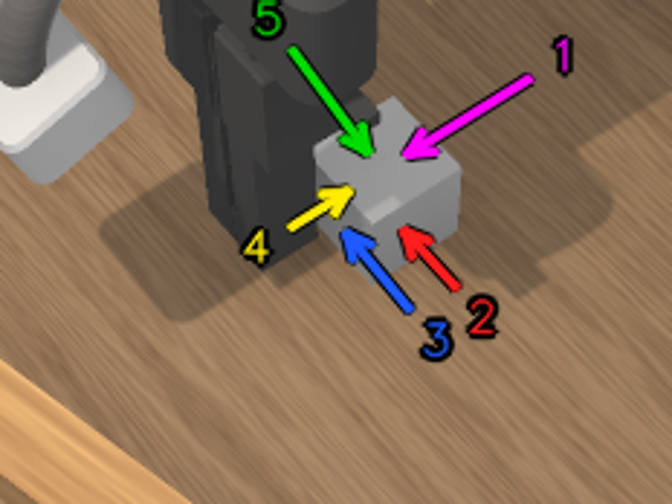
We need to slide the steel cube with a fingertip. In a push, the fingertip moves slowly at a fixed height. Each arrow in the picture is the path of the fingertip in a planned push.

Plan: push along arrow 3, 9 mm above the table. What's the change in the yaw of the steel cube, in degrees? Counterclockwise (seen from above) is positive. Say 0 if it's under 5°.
-36

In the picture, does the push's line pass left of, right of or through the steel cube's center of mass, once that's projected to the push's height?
Left of it

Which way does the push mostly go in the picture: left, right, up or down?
up

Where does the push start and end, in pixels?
From (408, 308) to (347, 234)
